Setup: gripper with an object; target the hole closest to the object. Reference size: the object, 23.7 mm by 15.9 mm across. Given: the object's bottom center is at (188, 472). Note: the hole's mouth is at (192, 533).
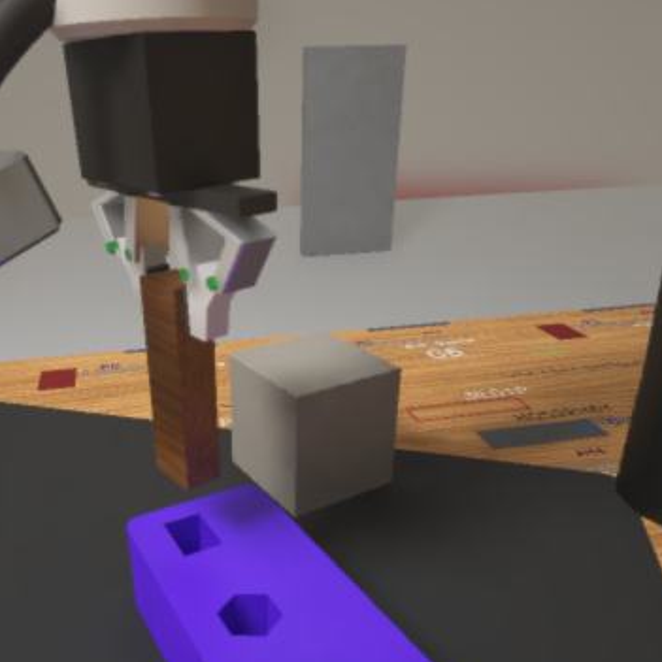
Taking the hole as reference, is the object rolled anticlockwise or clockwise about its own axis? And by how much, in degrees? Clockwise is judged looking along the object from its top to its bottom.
10 degrees anticlockwise

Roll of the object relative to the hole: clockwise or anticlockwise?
Anticlockwise

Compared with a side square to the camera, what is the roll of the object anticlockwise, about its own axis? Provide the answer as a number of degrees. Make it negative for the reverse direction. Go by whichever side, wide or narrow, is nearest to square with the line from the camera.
31
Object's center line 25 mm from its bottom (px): (184, 418)
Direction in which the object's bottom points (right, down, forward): [0.03, 0.90, 0.44]
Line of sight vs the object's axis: 58 degrees
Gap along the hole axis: 32 mm
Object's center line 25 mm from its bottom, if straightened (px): (184, 418)
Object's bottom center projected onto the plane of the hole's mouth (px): (192, 534)
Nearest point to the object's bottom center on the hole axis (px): (187, 471)
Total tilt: 0 degrees
